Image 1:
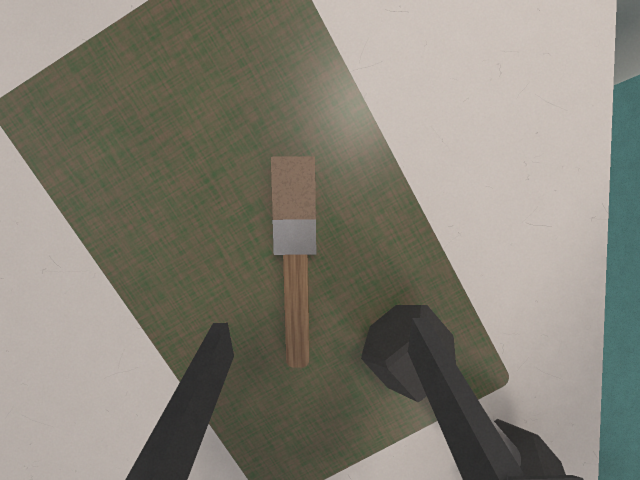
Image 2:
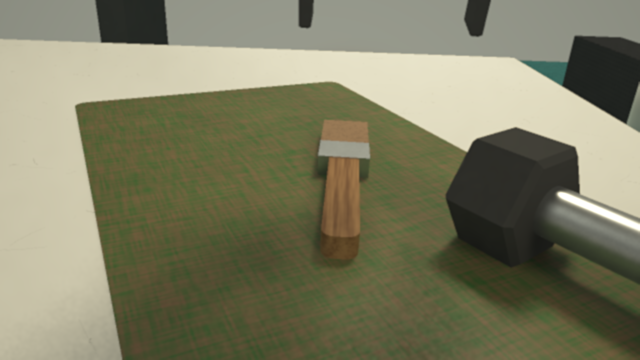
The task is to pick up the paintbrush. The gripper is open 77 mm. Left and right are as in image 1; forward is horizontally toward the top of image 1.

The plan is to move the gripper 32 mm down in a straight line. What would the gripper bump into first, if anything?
Nothing
